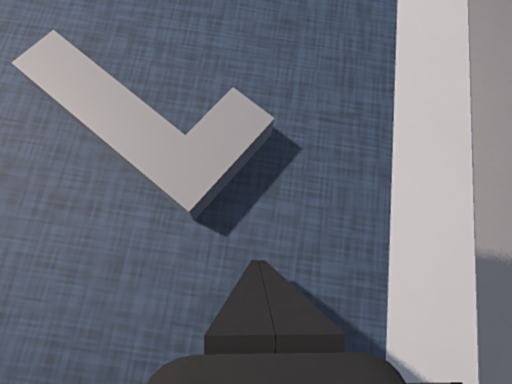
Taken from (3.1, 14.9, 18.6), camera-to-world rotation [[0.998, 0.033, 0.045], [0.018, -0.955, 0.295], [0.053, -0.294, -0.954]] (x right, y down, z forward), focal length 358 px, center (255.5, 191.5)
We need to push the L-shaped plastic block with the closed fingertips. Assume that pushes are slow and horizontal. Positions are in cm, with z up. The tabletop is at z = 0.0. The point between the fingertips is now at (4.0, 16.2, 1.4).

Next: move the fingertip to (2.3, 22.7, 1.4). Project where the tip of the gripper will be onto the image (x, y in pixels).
(227, 146)

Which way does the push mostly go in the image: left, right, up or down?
up

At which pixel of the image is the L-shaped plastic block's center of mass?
(147, 126)

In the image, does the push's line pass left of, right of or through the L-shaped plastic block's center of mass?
Right of it

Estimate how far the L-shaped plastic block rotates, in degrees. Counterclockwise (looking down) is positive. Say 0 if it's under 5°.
11

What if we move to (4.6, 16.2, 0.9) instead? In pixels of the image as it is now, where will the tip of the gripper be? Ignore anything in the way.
(268, 274)
